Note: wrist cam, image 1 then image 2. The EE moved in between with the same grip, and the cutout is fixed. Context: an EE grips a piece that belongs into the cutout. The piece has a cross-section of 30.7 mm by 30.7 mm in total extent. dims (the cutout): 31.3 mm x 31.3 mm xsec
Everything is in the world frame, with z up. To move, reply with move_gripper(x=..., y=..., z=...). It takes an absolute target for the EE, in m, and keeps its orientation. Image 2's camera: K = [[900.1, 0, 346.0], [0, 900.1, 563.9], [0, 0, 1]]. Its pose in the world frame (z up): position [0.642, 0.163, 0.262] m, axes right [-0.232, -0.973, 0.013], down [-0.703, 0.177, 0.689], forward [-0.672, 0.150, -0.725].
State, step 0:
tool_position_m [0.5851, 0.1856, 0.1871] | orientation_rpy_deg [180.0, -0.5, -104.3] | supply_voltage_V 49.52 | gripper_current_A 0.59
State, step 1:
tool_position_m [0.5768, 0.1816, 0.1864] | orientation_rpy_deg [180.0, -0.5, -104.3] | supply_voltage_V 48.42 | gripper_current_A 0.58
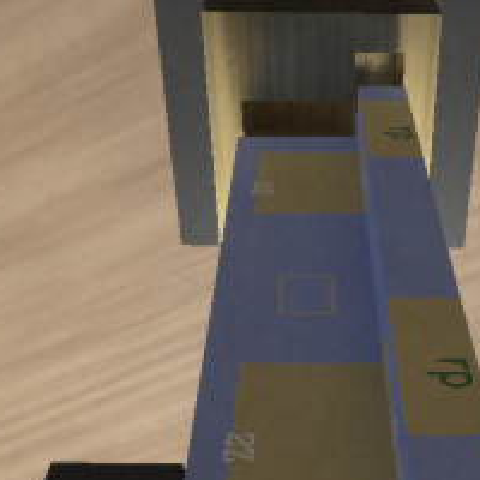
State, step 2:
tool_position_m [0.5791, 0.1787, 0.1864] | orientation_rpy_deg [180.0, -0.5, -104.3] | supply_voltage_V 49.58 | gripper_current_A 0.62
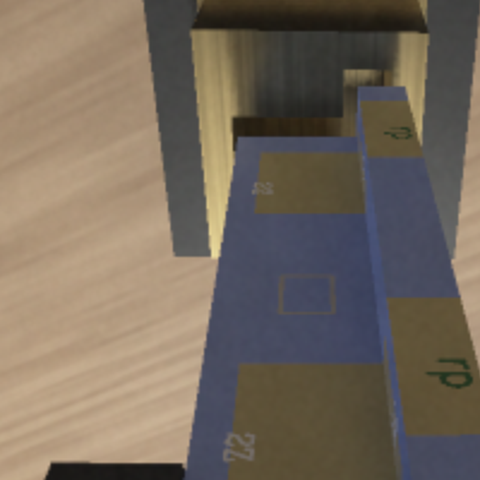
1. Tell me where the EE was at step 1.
[0.5768, 0.1816, 0.1864]
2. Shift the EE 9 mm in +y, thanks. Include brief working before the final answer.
Now at [0.5791, 0.1787, 0.1864]
Move by [0.0000, 0.0090, 0.0000]
x: 0.5791 + 0.0000 = 0.5791
y: 0.1787 + 0.0090 = 0.1877
z: 0.1864 + 0.0000 = 0.1864
Final answer: move_gripper(x=0.5791, y=0.1877, z=0.1864)
